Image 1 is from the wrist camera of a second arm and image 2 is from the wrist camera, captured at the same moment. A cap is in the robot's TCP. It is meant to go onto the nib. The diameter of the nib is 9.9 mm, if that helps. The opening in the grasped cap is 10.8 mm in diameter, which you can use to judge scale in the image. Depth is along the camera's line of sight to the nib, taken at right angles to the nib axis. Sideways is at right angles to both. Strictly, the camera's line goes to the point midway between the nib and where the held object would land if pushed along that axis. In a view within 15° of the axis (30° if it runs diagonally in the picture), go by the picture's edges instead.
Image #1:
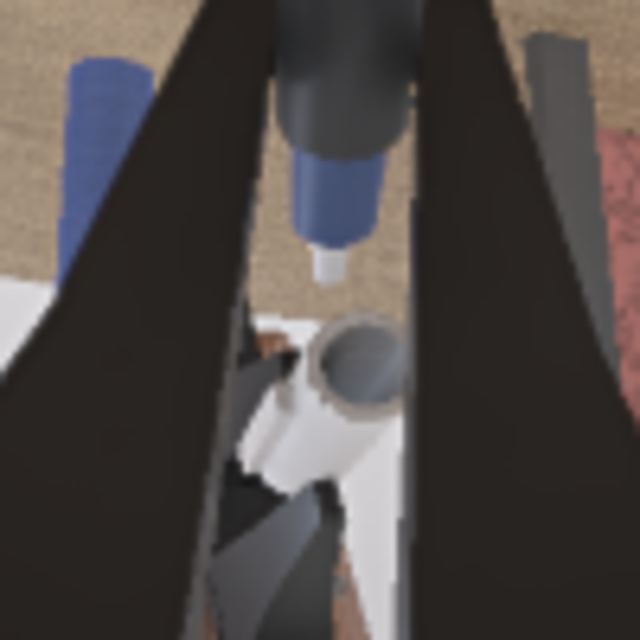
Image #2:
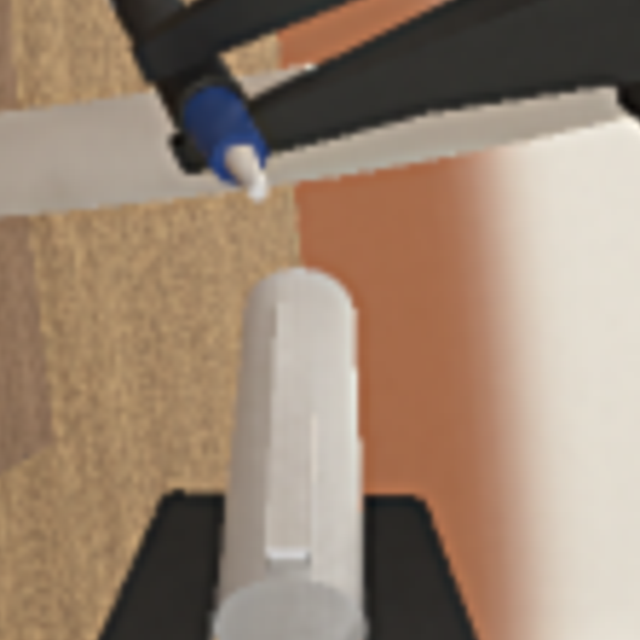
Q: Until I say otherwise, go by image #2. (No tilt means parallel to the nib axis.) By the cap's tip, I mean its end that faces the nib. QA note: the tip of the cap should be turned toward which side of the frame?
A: Left
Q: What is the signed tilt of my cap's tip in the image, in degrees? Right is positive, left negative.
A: 16°
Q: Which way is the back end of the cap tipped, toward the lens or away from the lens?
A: Toward the lens
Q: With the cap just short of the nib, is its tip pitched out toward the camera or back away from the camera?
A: Back away from the camera
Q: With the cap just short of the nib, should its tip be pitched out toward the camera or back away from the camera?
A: Out toward the camera
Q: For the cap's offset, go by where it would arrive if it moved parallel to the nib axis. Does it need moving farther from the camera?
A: No.
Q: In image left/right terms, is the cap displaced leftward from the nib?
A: Yes
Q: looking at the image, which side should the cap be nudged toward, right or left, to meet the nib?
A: right
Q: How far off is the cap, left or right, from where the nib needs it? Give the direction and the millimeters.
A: 4 mm left
